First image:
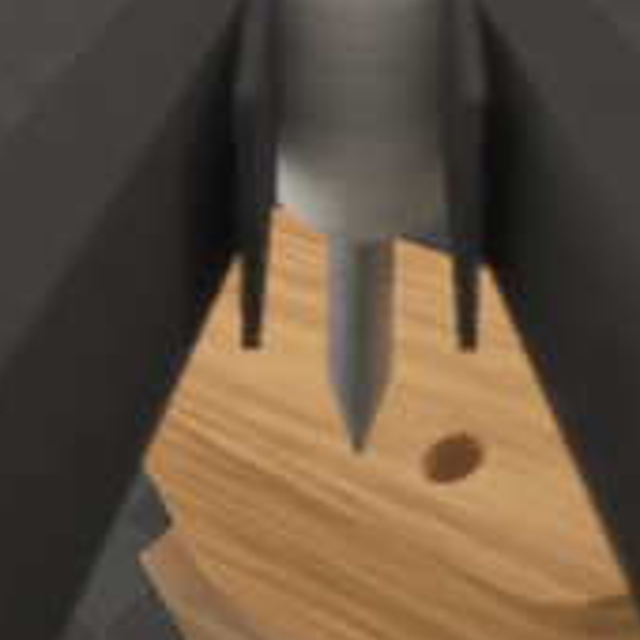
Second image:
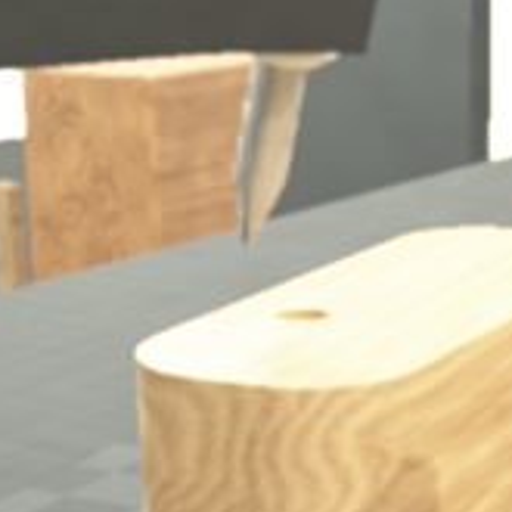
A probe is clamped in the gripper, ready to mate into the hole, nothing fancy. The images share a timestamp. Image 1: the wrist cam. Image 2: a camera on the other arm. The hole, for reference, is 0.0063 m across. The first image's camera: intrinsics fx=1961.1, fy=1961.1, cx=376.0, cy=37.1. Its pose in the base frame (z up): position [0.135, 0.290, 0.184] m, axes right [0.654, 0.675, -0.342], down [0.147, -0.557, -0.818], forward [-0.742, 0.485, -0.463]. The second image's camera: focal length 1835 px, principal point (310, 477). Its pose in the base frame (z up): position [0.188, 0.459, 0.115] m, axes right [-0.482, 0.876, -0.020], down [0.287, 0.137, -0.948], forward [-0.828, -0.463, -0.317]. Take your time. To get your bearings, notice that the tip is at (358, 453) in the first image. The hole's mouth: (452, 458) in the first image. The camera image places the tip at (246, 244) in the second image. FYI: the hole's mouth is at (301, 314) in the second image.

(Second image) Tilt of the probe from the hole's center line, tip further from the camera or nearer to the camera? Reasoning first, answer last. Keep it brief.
If it were straight, the probe would be seen about 79° from end-on
It's seen about 61° from end-on
Its upper end leans 79 - 61 = 18° nearer to the camera, so its tip points further from the camera
Answer: further

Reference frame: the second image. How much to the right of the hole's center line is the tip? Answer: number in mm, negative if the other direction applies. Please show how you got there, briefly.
Tip at (246, 244), hole at (301, 314)
Gap along the axis ≈ 7.2 mm
Pushed straight in, it lands at (248, 305)
Its miss has a component of 52.5 px to the left
Scale that way ≈ 8.8 px/mm
Offset = 52.5 / 8.8 = 6.0 mm
Answer: -6.0

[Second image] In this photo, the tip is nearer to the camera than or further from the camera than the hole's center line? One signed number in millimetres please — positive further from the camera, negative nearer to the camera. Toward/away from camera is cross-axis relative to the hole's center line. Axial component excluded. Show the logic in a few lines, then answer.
The second image: tip at (246, 244), hole at (301, 314)
The first image: tip at (358, 453), hole at (452, 458)
Let g be the gap along the axis, d the offset away from the second image's camera, and s the offset to the right in the second image
s ≈ -6.0 mm
In the second image it looks 8.1 mm out along the axis: 0.97 g + 0.23 d = 8.1
In the first image it looks -7.3 mm across the axis (right is positive): -0.87 d + 0.5 s = -7.3
Solving: g = 7.2 mm, d = 4.9 mm
Answer: +4.9
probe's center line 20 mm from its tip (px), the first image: (360, 255)
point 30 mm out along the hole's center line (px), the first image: (337, 202)
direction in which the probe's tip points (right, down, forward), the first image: [-0.01, 0.92, 0.40]
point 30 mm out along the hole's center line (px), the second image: (295, 41)
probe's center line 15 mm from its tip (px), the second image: (269, 124)
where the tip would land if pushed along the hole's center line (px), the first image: (386, 510)
